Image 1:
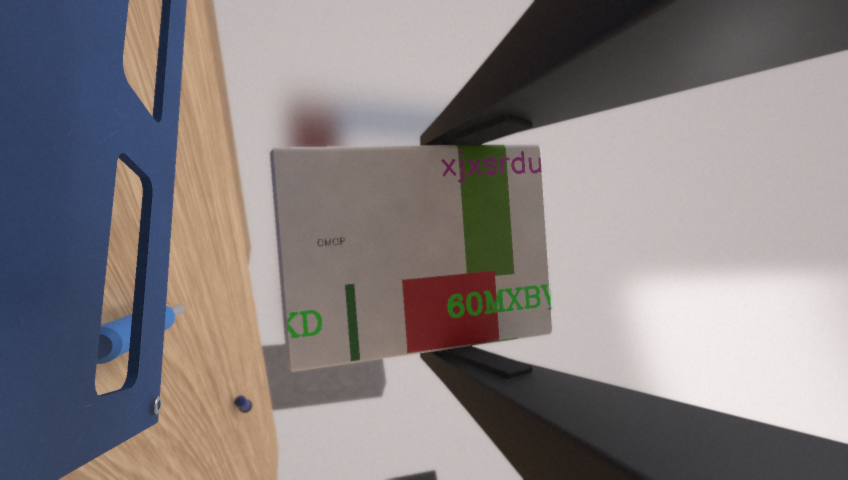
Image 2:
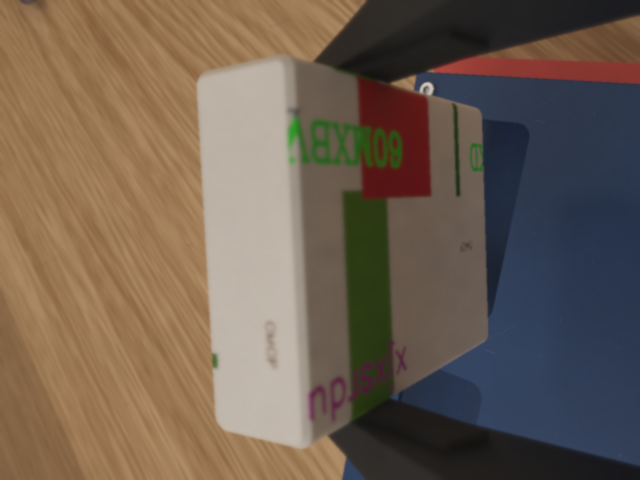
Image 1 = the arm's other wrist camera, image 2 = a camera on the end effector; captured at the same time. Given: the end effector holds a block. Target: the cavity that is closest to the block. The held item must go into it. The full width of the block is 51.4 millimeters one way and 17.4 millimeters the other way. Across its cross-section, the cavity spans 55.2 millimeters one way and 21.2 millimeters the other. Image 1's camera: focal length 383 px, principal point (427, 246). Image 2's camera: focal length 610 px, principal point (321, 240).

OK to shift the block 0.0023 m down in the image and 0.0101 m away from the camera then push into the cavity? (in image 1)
Not yet. Tilt the block's tail end 4° down in the image and 4° away from the camera, pivoting on its leading end. Roll it 13° clockwise, as seen from its tail end. Then make that move, and push it straight in.
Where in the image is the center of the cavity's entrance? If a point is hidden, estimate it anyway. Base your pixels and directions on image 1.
(128, 272)
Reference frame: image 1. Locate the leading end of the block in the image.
(282, 259)
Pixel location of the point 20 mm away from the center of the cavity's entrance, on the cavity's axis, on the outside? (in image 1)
(220, 270)
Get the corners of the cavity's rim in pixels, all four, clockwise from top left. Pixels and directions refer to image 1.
(118, 147), (153, 181), (137, 386), (93, 399)
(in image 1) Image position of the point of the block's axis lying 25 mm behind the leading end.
(384, 251)
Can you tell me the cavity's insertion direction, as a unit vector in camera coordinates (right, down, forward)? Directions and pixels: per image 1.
[-0.96, 0.01, -0.30]
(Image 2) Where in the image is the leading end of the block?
(448, 226)
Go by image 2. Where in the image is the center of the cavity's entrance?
(474, 218)
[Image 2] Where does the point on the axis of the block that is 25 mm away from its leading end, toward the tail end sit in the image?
(396, 234)
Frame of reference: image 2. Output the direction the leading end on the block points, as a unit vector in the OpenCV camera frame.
[0.57, -0.08, 0.82]
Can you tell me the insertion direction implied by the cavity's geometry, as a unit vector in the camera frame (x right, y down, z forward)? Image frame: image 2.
[0.62, -0.01, 0.78]
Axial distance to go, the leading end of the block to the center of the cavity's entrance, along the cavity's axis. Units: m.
0.0357 m
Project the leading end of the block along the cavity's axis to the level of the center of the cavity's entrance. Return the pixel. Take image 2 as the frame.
(509, 228)
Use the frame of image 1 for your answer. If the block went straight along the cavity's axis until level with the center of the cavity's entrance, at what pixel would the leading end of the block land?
(107, 262)
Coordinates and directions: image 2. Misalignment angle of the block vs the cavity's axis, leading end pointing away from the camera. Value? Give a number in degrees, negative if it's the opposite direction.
4
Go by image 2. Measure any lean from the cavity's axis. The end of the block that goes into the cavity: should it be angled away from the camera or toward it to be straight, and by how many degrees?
Toward the camera, 4°
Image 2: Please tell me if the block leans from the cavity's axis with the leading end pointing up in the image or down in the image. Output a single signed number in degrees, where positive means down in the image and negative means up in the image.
-4
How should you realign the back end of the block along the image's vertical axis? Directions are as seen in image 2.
Tilt it up
